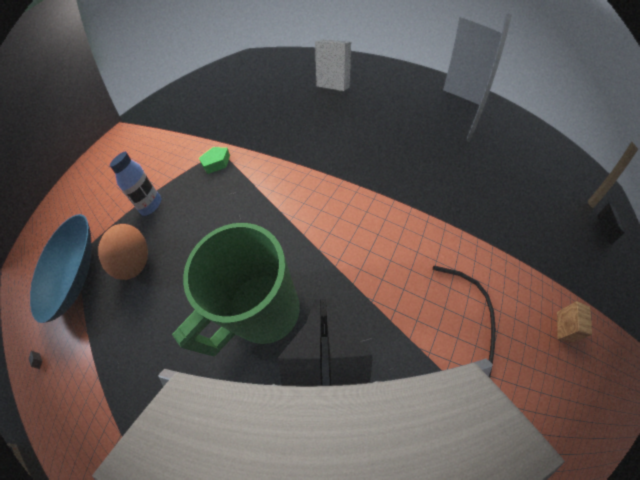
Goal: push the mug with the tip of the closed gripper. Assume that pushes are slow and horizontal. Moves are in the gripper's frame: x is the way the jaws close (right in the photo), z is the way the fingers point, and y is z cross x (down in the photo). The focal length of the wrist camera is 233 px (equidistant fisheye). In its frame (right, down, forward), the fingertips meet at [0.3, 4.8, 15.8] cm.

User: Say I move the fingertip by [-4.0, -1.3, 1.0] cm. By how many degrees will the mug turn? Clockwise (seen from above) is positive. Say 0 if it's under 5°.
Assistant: -15
